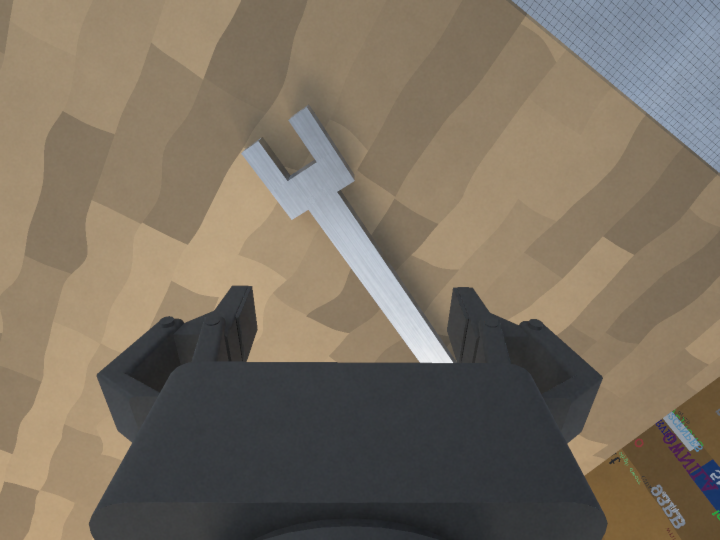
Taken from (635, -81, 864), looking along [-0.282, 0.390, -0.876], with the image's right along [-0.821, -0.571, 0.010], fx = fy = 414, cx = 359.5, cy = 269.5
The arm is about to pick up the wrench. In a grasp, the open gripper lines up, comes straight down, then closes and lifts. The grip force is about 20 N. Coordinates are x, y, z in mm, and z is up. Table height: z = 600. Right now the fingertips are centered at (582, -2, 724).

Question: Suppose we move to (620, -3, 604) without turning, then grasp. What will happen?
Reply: It swings in the fingers, since they grip too far from its center of mass.

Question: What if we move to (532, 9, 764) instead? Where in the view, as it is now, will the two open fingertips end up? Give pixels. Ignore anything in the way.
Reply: (338, 457) and (553, 457)

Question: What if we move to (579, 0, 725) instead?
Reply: (257, 316) and (451, 317)

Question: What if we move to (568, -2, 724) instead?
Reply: (286, 324) and (475, 325)
